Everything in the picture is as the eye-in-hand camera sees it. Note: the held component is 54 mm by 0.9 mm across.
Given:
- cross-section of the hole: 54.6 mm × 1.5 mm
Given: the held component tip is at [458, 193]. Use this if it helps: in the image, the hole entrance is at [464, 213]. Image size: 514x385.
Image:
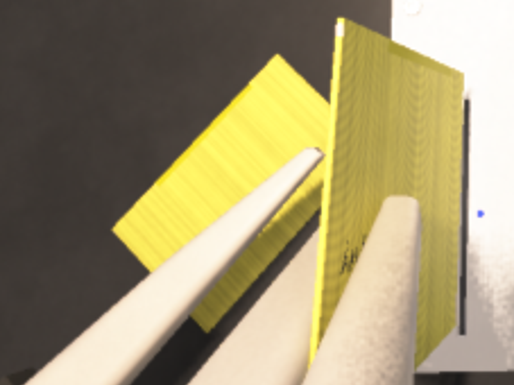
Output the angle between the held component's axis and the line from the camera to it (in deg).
11
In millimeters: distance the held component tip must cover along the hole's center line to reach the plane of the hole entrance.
Can't tell exactly when looking along the axis: probably 7 to 30 mm. A side view would help.
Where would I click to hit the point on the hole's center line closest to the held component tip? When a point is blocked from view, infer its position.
[449, 225]
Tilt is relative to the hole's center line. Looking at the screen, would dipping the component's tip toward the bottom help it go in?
No
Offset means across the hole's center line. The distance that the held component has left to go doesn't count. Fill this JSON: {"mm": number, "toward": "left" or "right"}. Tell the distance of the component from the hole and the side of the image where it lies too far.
{"mm": 1.7, "toward": "right"}
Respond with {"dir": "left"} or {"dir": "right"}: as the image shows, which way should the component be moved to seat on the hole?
{"dir": "left"}
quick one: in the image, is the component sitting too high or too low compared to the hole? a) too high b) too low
a
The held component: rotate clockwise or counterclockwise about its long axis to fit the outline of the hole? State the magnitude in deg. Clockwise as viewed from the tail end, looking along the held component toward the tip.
0 deg
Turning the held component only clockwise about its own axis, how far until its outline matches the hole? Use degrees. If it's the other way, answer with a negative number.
0
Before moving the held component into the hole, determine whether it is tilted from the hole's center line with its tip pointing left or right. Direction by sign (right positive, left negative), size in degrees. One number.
0
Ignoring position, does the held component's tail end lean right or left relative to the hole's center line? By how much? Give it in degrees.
0 deg
